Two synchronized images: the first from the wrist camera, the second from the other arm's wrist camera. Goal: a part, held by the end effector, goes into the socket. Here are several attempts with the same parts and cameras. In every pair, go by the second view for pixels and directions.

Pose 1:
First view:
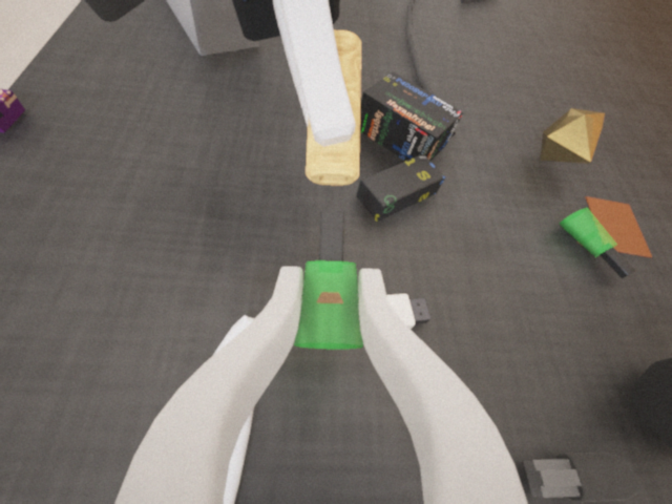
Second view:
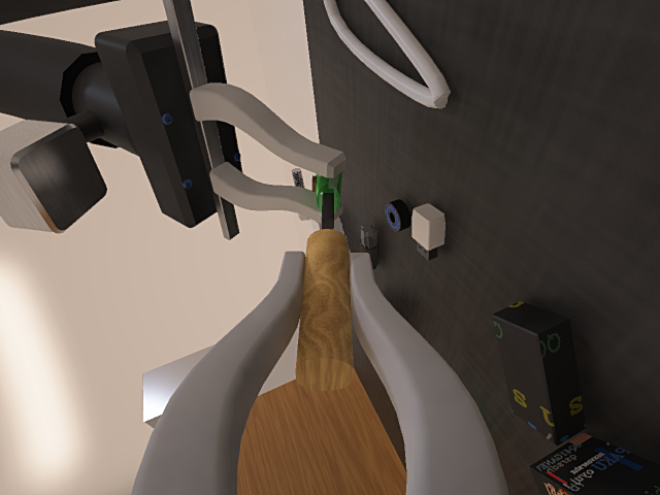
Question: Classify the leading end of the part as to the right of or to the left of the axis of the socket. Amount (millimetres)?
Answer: 0.0 mm
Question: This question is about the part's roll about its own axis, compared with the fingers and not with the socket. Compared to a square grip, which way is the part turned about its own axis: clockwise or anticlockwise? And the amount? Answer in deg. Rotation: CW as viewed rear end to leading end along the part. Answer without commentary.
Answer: 0°
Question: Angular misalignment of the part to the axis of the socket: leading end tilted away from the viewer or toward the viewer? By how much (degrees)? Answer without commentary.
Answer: 0°
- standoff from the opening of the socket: 10.9 mm

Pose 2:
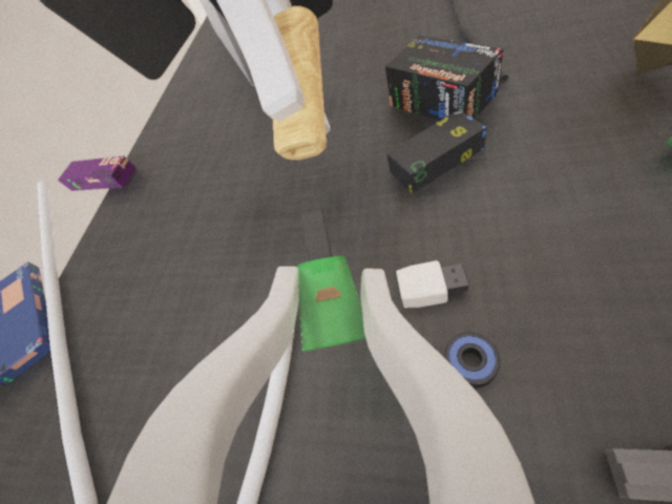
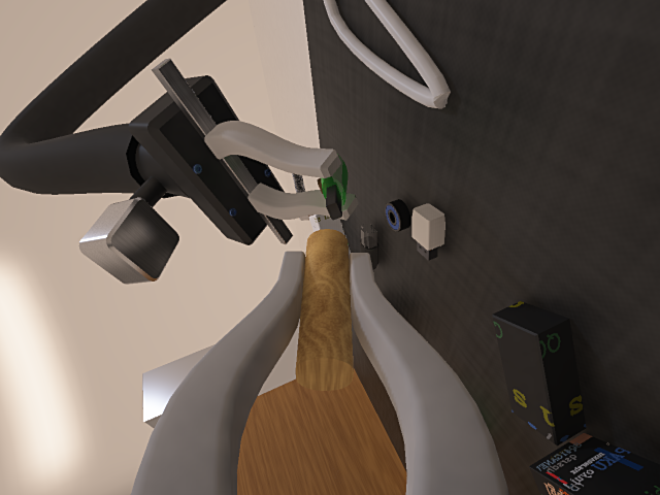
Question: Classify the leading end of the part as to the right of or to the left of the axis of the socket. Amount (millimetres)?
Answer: right, 2.4 mm
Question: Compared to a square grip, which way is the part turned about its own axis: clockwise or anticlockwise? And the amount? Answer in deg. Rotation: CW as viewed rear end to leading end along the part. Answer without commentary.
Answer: anticlockwise, 1°
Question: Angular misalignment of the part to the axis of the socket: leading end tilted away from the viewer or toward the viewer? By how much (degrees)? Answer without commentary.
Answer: toward, 8°
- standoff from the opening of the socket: 21.2 mm
